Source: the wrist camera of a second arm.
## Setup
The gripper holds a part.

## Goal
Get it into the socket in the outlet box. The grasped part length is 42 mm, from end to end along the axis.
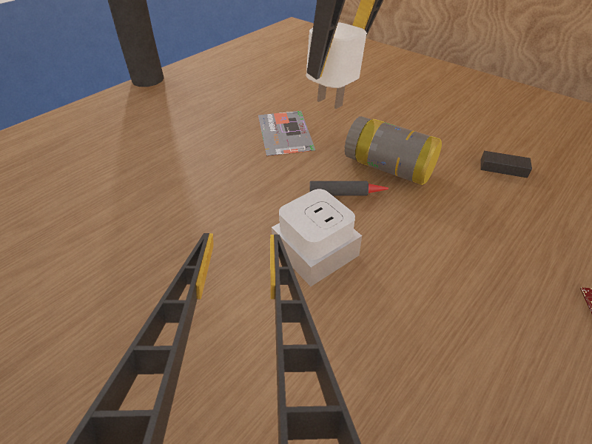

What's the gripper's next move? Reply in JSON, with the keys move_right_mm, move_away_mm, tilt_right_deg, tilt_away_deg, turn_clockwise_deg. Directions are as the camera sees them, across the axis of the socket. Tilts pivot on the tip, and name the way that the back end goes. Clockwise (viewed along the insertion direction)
{"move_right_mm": -0.6, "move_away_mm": -2.6, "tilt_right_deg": -4, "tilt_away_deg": -4, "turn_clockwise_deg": 13}
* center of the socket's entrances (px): (323, 214)
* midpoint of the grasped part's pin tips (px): (329, 103)
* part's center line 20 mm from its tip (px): (333, 70)
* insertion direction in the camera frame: [0.01, 0.72, 0.70]
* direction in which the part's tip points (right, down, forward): [-0.06, 0.76, 0.65]
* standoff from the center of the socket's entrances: 90 mm
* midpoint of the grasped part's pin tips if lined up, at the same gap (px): (328, 106)
